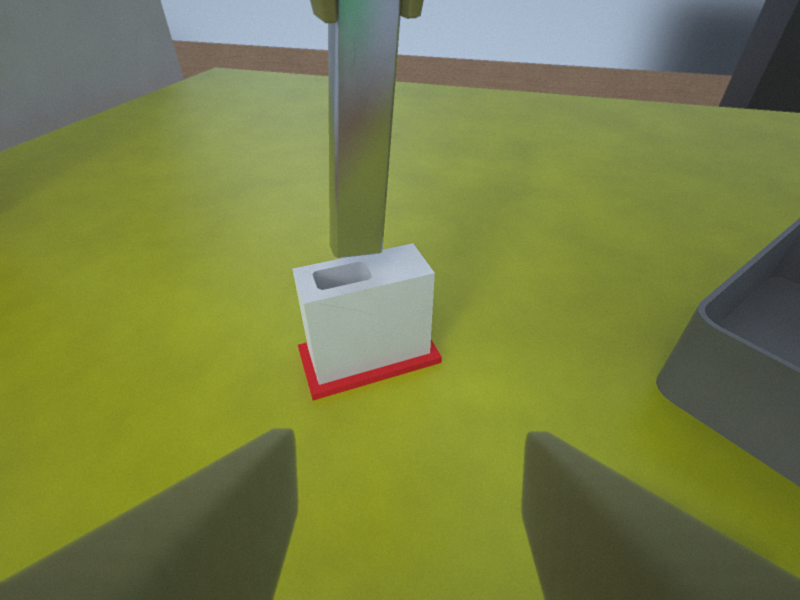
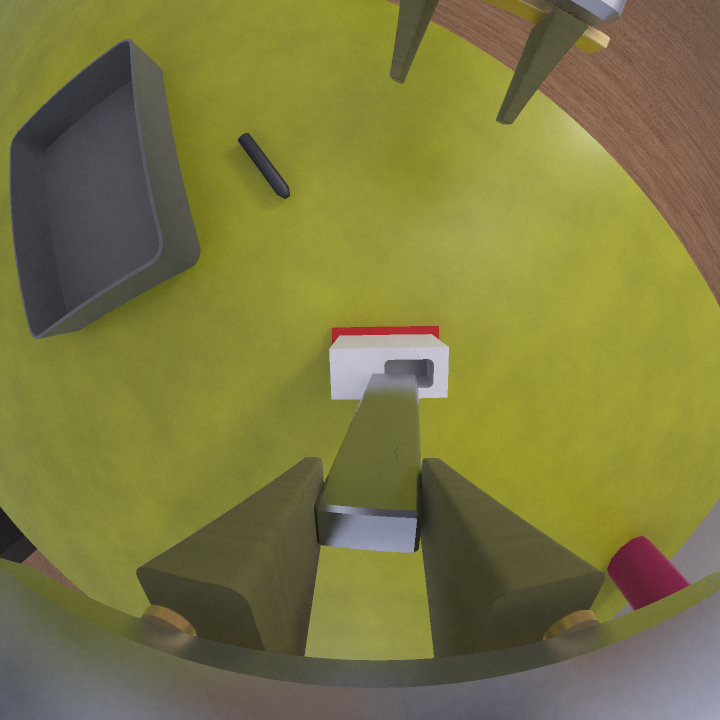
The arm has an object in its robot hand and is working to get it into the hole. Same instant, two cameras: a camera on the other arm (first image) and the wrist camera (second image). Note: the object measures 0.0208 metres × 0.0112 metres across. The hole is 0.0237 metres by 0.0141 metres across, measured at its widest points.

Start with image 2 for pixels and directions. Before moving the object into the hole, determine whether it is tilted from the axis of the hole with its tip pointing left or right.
Right
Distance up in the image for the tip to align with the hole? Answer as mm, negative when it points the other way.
3.2
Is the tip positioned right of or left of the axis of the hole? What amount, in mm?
7.6 mm left
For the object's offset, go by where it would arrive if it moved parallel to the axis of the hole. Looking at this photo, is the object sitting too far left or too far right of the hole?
It's sitting too far left.
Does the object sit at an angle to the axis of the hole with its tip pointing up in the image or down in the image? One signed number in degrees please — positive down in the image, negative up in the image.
-2
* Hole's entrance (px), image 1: (342, 275)
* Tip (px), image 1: (355, 250)
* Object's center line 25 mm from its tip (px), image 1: (357, 194)
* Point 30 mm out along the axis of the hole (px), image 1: (335, 212)
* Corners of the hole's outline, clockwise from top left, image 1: (311, 271), (363, 260), (373, 278), (318, 291)
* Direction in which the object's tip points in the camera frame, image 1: [-0.09, 0.80, 0.60]
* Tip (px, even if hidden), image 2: (394, 385)
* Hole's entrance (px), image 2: (409, 374)
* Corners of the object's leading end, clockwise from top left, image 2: (373, 374), (415, 376), (414, 395), (373, 394)
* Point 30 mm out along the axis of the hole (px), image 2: (416, 391)
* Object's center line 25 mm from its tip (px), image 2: (390, 404)
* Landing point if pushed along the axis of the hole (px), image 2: (393, 380)
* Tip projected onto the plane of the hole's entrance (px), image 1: (357, 267)
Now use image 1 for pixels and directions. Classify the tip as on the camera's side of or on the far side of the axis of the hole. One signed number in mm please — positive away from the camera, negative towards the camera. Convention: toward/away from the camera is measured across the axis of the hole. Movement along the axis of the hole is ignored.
4.6
